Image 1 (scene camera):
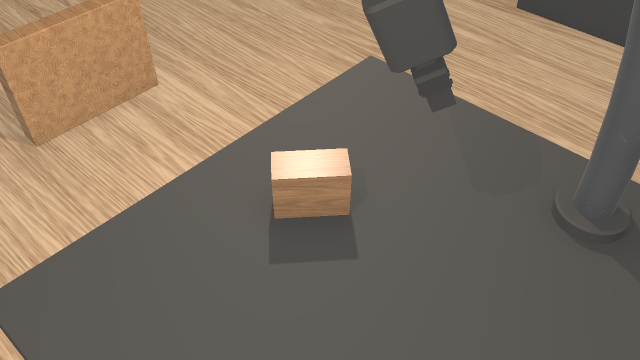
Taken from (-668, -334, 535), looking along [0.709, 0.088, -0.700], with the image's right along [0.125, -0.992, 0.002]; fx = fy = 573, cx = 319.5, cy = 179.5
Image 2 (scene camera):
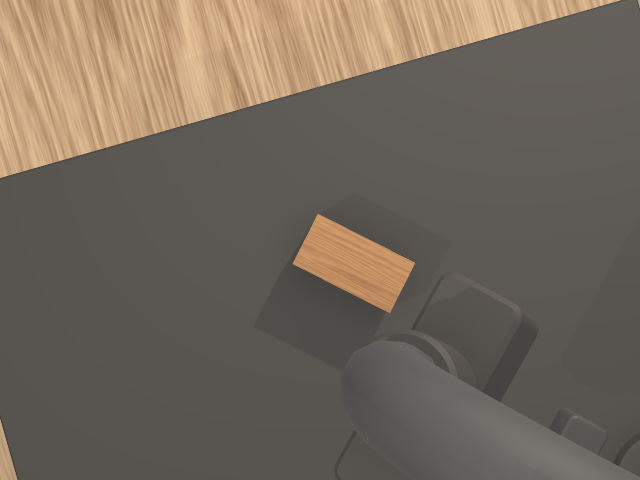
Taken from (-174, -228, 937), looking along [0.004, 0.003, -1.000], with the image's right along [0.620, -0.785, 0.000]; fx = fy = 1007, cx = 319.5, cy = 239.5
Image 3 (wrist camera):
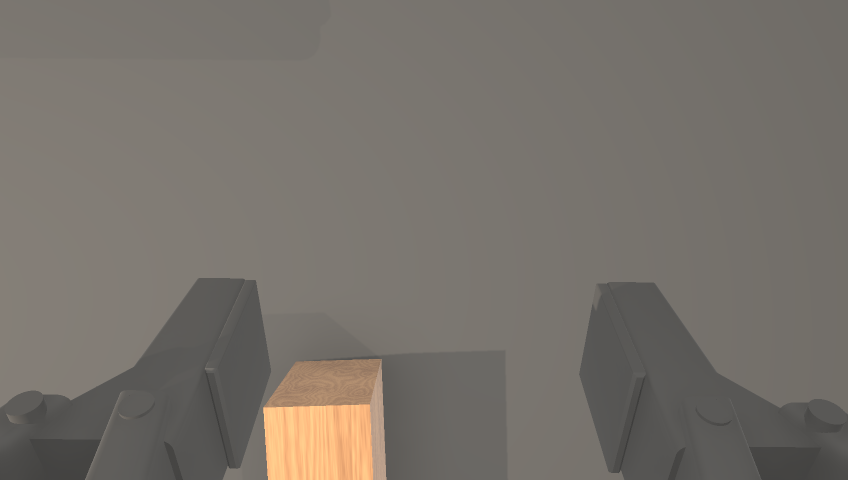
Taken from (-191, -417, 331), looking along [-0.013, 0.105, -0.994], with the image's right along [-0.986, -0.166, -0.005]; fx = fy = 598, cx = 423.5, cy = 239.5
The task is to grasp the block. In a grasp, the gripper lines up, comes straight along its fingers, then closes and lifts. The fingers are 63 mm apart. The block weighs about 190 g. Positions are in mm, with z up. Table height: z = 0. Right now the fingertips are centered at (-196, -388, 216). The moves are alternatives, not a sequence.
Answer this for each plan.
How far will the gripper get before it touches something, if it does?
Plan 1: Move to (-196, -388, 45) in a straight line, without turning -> All the way
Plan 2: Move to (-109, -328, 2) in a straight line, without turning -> About 211 mm
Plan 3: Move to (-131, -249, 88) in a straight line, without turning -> All the way
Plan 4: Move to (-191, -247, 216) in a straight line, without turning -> All the way
